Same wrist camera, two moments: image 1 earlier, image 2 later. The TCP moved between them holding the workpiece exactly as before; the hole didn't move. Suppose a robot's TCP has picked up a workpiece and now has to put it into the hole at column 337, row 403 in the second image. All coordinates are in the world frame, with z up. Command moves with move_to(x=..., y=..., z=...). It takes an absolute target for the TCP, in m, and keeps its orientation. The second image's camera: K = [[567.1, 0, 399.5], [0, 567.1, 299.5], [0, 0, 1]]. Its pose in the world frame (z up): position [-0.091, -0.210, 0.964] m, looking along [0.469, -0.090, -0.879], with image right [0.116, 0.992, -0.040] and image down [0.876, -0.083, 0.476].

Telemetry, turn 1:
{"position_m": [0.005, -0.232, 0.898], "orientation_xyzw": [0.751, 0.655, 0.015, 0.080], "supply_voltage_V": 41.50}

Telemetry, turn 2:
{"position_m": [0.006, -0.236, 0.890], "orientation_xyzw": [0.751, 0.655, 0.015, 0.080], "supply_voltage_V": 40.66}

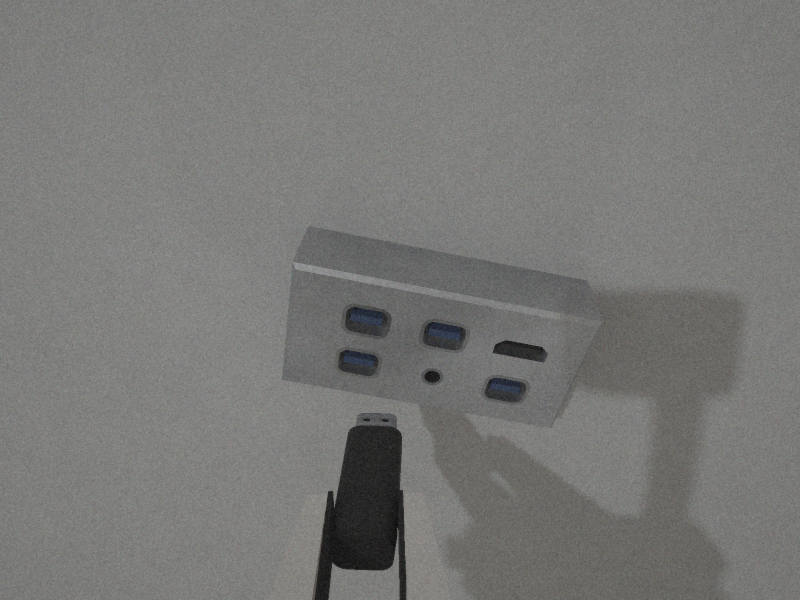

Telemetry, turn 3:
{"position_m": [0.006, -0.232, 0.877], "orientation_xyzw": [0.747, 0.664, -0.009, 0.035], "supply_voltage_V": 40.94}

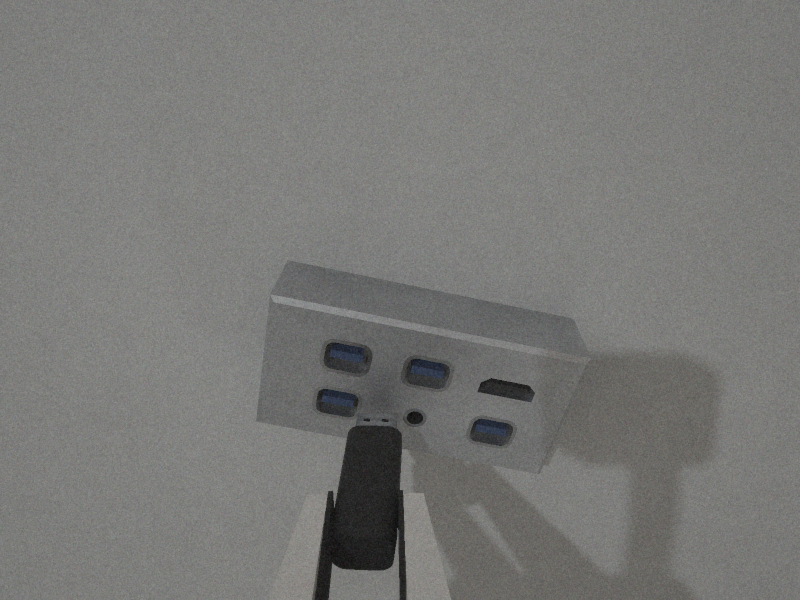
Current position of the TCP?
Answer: [0.006, -0.232, 0.877]
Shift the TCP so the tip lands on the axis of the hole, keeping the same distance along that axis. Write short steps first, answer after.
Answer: Now at [0.006, -0.232, 0.877]
Move by [-0.004, -0.011, 0.000]
x: 0.006 - 0.004 = 0.002
y: -0.232 - 0.011 = -0.243
z: 0.877 + 0.000 = 0.877
Answer: move_to(x=0.002, y=-0.243, z=0.877)
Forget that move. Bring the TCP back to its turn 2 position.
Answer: move_to(x=0.006, y=-0.236, z=0.890)
